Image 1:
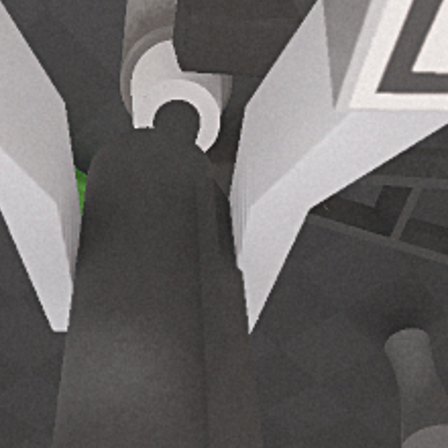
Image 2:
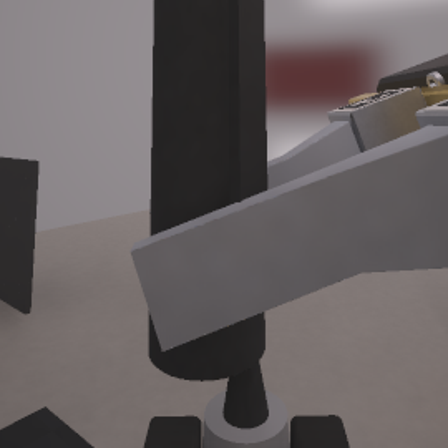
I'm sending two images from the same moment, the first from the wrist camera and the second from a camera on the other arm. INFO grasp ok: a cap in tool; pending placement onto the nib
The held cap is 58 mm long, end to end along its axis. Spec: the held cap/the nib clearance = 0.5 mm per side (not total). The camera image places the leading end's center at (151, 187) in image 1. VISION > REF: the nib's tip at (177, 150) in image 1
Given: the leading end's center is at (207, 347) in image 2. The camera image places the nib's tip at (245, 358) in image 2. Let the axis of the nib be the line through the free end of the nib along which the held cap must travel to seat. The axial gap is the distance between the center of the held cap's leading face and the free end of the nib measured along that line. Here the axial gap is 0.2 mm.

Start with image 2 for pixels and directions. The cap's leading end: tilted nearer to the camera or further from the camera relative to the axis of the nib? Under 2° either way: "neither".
neither
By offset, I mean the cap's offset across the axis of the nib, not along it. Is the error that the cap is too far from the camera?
Yes
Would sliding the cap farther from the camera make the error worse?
Yes
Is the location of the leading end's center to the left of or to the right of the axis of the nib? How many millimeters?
left, 6.0 mm
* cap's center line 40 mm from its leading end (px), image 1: (146, 393)
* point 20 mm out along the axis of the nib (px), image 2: (243, 223)
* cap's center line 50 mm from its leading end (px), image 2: (207, 42)
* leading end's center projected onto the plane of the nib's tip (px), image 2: (207, 348)
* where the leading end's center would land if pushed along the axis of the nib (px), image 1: (151, 186)
